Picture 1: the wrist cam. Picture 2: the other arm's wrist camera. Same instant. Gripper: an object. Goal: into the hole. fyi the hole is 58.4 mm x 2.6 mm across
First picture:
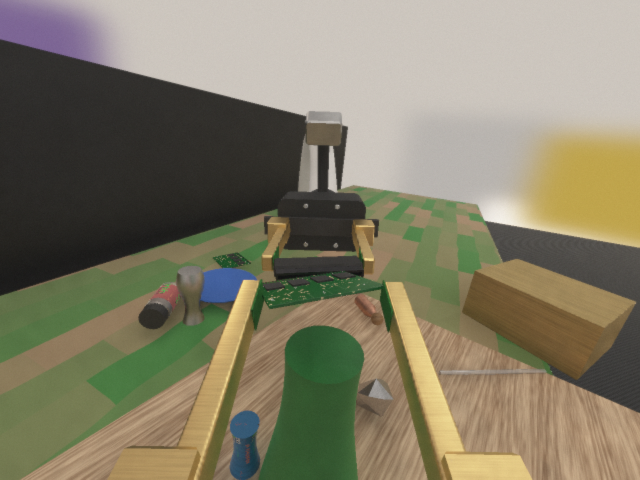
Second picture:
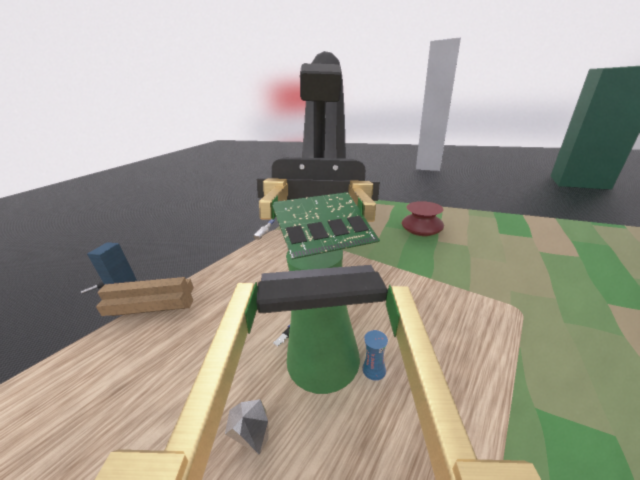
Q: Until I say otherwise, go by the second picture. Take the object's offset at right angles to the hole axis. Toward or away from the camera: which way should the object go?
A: Away from the camera

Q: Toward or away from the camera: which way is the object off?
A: Toward the camera

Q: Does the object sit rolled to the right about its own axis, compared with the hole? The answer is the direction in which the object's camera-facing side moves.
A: Yes

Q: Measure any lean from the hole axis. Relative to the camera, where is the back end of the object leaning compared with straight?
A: Toward the camera

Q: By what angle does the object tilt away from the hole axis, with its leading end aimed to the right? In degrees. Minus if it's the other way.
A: 7

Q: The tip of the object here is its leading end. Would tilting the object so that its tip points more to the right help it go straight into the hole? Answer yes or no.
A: no
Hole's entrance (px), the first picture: [320, 275]
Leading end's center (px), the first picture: [301, 278]
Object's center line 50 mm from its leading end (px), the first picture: [331, 295]
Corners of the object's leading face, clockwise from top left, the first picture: [256, 283], [341, 271], [342, 273], [257, 285]
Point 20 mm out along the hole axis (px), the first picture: [325, 290]
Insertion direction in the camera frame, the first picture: [-0.14, -0.33, 0.93]
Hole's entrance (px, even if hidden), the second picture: [317, 273]
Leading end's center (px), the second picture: [338, 249]
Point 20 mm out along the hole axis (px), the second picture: [313, 253]
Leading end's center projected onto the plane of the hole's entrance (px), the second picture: [343, 262]
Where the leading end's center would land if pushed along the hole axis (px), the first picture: [300, 268]
